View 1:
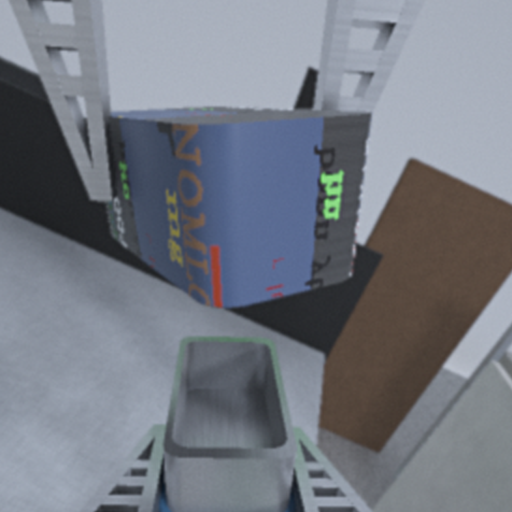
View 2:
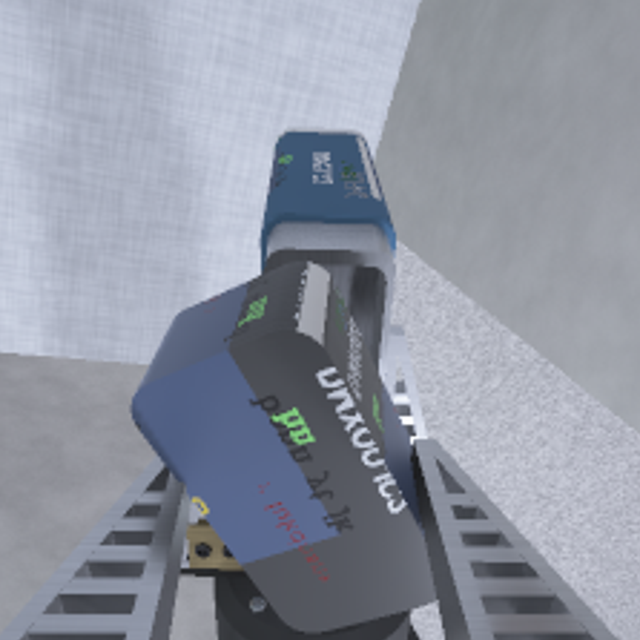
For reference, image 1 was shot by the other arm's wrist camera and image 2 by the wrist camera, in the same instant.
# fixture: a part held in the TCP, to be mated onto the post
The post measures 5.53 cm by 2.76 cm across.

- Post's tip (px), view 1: (228, 385)
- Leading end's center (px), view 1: (215, 251)
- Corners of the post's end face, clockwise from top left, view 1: (181, 335), (273, 337), (299, 459), (160, 457)
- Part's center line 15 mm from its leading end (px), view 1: (211, 172)
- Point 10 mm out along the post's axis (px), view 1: (230, 348)
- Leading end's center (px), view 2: (311, 420)
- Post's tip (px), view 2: (325, 367)
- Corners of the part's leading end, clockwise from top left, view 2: (156, 321), (319, 248), (443, 505), (305, 546)
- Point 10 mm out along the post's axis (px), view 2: (326, 389)
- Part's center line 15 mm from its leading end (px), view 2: (305, 470)
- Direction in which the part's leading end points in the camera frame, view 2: [0.07, -0.60, 0.80]
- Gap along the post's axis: 30.4 mm
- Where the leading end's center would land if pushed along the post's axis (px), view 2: (310, 345)
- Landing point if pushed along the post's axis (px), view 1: (214, 373)
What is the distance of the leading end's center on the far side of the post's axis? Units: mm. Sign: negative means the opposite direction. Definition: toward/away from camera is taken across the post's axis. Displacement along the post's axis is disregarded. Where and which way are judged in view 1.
5.4
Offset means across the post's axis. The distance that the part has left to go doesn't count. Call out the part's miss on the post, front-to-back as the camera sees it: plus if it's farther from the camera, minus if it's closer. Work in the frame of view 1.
+5.4 mm
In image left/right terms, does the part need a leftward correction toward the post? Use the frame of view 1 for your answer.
No
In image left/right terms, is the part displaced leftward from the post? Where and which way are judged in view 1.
Yes
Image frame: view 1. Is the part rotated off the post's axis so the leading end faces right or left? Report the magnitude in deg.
4° right
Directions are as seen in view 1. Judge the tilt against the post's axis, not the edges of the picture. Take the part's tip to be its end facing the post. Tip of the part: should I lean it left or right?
Left.
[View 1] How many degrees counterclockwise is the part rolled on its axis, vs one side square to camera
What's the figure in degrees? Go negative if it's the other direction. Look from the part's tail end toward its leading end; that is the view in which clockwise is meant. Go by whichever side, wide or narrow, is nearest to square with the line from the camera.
26
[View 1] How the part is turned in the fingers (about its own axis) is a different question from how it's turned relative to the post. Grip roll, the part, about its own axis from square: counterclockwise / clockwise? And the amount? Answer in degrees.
27° counterclockwise
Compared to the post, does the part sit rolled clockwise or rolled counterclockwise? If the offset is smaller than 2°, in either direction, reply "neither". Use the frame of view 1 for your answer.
Counterclockwise
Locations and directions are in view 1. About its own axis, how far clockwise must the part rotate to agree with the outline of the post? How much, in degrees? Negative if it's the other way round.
27
